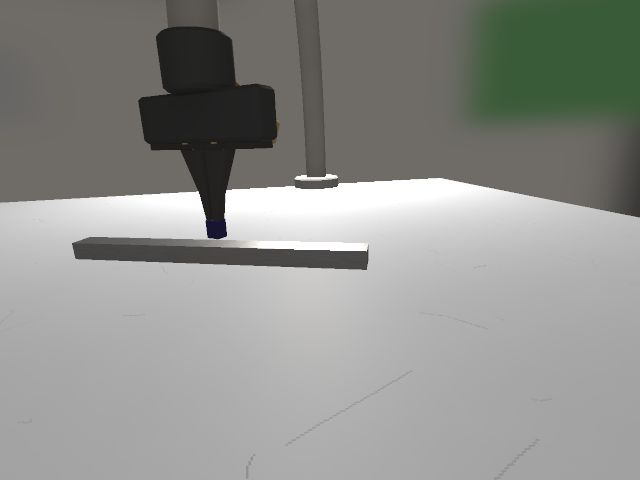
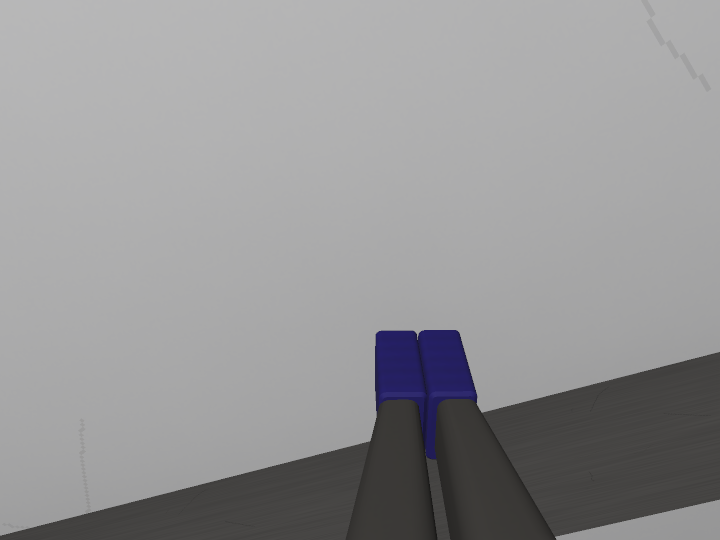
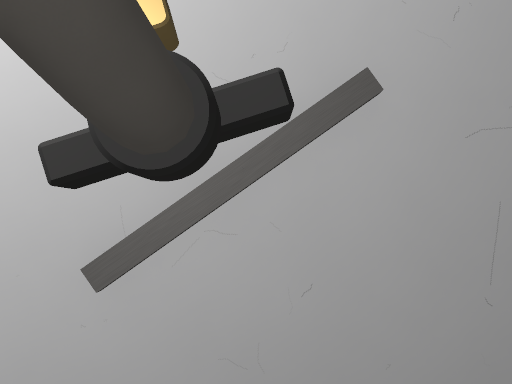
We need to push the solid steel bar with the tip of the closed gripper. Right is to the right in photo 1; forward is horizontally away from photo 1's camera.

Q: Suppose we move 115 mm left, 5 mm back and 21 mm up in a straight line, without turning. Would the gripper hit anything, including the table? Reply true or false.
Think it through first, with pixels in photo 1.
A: Path of the gripper's tip: [217, 237] to [88, 220]
Height above the table: 10 mm to 32 mm
Nothing is in the way.
Answer: false
